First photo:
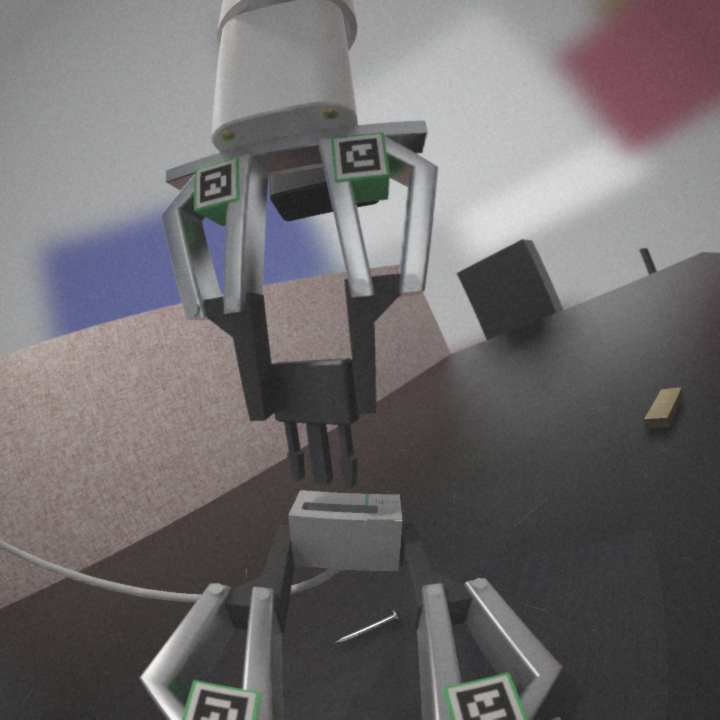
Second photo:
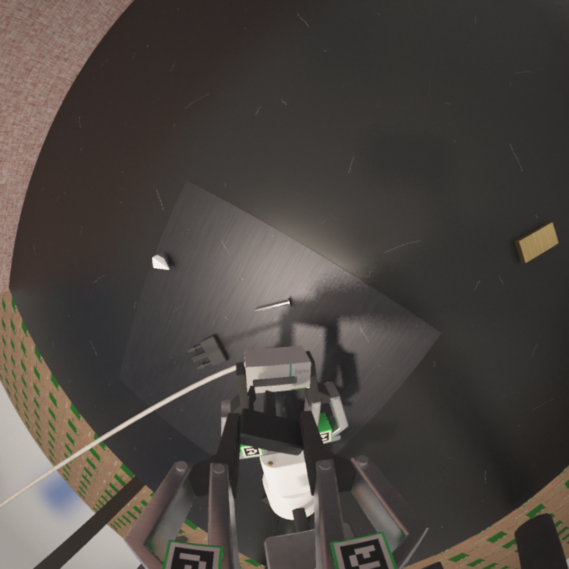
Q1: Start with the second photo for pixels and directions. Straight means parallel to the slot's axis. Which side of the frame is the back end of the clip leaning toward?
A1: Left

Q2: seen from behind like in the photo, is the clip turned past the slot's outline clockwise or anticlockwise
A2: clockwise

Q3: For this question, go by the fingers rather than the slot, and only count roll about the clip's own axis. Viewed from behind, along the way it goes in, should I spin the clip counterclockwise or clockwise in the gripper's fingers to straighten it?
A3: counterclockwise

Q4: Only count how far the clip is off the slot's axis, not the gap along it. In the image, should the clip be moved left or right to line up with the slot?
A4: Right

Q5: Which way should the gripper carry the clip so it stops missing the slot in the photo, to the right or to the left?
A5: It should carry it to the right.

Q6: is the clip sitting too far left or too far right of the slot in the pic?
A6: too far left
